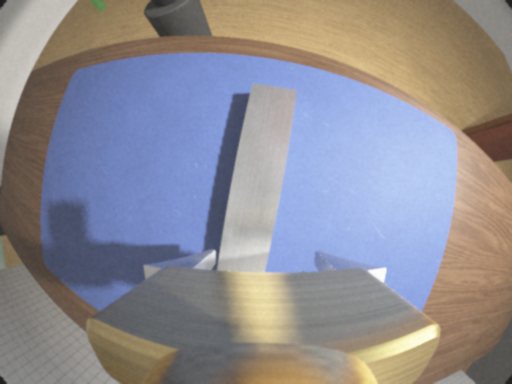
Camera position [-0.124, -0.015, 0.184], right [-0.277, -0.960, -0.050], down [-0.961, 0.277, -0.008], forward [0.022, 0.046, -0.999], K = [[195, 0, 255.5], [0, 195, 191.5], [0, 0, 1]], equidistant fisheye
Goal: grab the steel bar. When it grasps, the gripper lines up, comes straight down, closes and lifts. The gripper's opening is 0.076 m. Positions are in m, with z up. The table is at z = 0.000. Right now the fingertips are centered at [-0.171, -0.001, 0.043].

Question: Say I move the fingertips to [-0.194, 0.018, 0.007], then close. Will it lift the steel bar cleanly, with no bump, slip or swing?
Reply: No.

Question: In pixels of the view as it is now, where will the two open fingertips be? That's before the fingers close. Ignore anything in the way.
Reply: [214, 270] and [291, 273]
